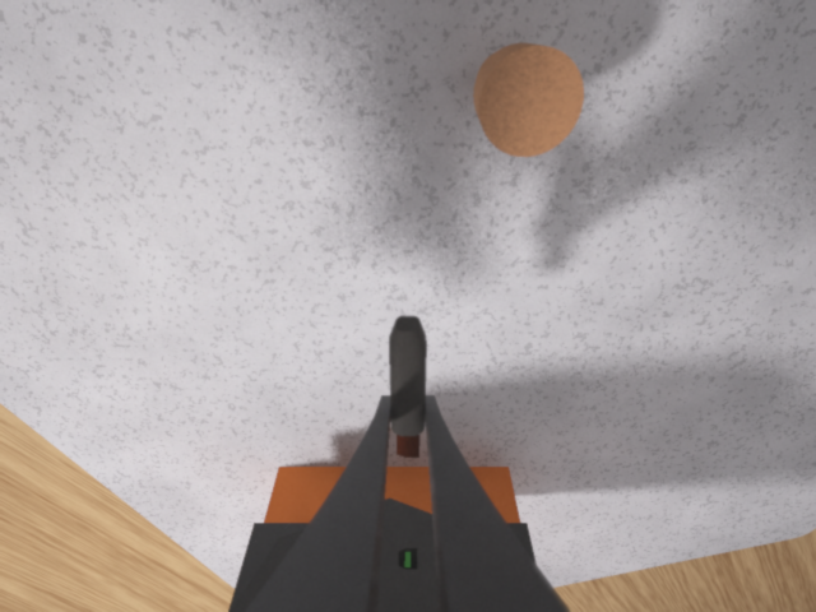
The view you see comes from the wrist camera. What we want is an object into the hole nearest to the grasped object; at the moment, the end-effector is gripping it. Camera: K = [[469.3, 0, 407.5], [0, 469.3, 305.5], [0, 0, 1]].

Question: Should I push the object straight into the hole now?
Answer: Yes. It's lined up and straight, so guide it straight in.

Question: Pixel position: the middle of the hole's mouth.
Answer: [407, 558]

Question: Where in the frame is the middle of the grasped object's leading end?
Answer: [408, 448]

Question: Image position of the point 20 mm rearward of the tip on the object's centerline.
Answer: [407, 403]

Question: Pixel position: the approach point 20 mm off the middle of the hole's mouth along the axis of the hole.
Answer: [407, 530]

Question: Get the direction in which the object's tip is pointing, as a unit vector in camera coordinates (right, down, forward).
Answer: [0.00, 0.84, 0.55]

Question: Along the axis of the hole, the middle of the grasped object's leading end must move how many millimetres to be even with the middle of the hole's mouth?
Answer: 66.2 mm

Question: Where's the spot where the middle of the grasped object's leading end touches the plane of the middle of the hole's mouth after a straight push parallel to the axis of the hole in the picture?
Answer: [408, 558]

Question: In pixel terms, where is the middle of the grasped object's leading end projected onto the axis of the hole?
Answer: [407, 448]
